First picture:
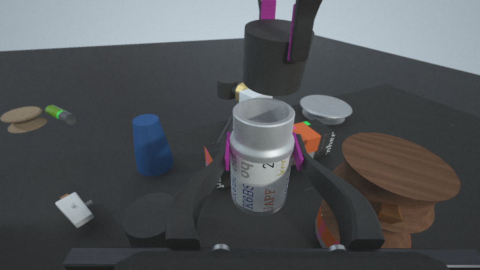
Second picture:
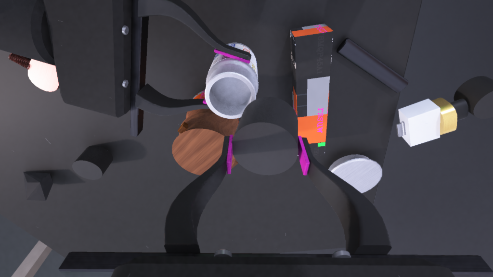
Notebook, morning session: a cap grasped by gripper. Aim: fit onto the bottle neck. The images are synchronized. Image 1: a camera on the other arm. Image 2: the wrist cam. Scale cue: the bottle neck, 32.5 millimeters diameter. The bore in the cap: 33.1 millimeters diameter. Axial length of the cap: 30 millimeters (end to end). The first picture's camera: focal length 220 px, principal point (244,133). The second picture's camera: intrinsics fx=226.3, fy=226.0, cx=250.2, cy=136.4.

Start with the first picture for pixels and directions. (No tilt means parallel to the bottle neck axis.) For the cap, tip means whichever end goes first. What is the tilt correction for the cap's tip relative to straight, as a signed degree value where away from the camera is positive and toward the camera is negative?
-9°
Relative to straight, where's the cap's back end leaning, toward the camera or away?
It's leaning toward the camera.
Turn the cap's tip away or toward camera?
toward
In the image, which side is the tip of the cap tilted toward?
Left
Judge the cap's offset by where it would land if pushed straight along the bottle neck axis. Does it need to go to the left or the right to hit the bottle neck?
left
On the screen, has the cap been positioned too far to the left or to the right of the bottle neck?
It has been positioned too far to the right.
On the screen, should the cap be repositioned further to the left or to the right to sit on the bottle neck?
It should be repositioned further to the left.
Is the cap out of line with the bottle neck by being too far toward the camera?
No
